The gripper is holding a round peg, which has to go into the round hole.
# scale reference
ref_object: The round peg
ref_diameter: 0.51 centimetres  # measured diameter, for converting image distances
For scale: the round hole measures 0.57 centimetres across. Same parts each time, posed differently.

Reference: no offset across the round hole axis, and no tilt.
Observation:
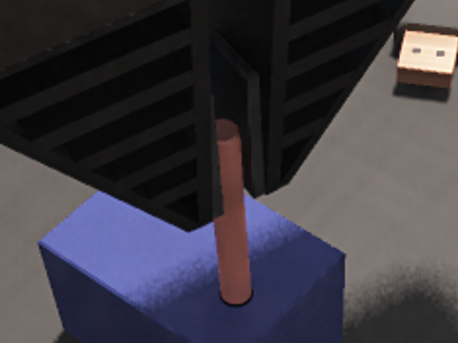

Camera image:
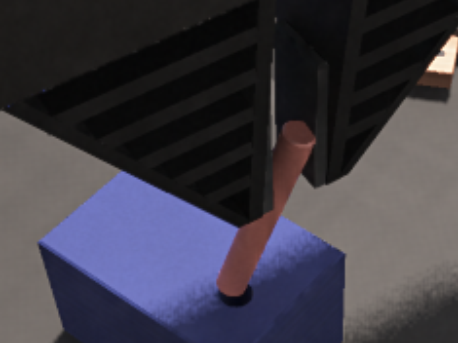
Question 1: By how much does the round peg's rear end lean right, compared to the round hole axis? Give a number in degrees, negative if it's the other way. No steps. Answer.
+19
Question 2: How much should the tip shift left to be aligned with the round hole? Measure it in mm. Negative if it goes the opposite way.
-1
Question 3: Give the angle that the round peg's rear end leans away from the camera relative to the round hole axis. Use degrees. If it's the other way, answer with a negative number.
-3
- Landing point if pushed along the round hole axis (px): [231, 290]

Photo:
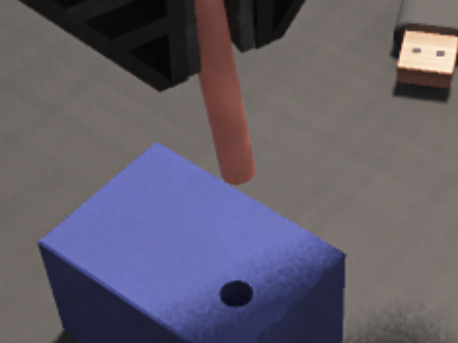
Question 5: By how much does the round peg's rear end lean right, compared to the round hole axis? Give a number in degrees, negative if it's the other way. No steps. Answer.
-5
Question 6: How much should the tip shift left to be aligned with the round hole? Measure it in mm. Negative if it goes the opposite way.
+2
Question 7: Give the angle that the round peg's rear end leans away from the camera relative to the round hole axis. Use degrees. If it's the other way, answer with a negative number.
-2
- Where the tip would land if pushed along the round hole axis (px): [248, 298]

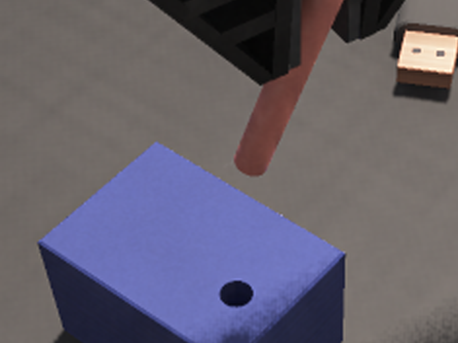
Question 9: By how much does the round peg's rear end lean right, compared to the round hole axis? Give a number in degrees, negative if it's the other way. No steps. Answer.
+18
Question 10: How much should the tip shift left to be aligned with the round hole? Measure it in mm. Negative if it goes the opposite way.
+4
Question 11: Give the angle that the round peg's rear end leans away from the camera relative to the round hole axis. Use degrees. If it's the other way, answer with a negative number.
-6
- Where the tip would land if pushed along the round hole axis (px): [258, 293]

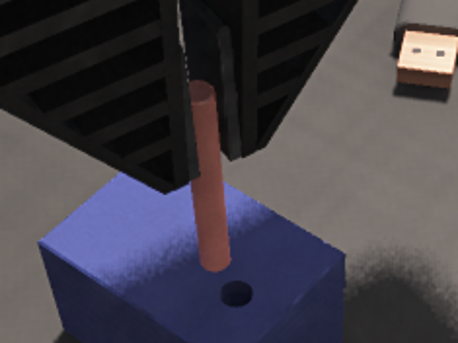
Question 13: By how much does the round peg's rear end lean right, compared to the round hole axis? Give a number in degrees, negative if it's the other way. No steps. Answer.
0
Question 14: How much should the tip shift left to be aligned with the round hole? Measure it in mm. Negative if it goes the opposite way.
-3
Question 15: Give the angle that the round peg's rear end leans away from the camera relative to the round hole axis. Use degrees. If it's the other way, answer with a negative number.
0
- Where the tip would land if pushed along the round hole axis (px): [217, 275]

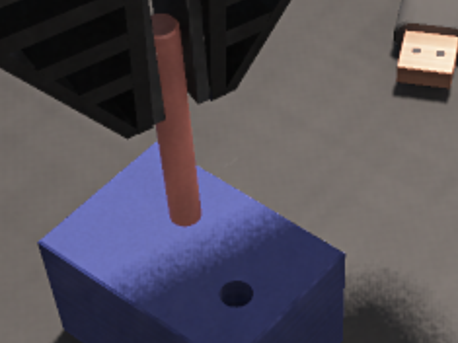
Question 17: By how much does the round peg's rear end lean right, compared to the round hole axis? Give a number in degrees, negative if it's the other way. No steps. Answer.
0
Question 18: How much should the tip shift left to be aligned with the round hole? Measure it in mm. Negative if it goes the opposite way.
-7
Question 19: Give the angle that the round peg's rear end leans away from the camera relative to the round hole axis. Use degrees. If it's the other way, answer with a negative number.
0
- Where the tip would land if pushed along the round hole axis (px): [194, 281]

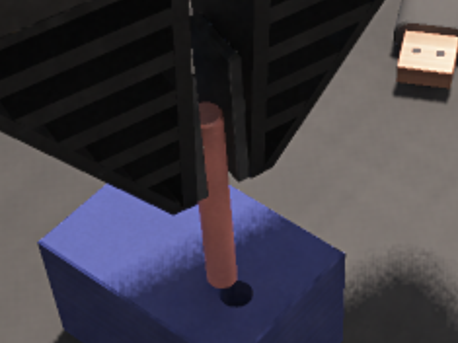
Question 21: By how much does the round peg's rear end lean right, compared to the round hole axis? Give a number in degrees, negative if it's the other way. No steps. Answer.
0
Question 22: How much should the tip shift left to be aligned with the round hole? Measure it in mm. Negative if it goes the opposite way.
-2
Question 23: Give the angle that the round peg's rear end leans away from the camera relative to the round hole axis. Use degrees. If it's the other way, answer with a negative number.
0
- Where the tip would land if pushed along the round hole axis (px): [222, 279]

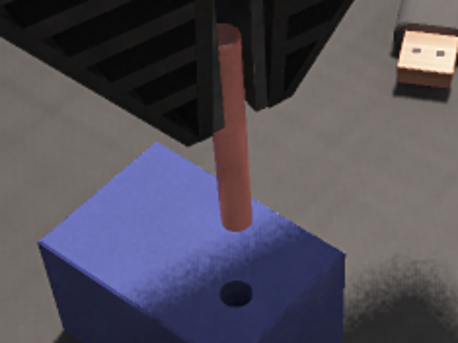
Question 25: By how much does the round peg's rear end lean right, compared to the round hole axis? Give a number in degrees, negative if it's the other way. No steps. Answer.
0
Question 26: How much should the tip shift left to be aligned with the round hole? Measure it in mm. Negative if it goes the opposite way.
+1
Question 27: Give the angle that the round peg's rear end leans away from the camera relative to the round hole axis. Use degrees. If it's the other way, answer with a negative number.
0
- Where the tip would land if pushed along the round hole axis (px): [241, 276]
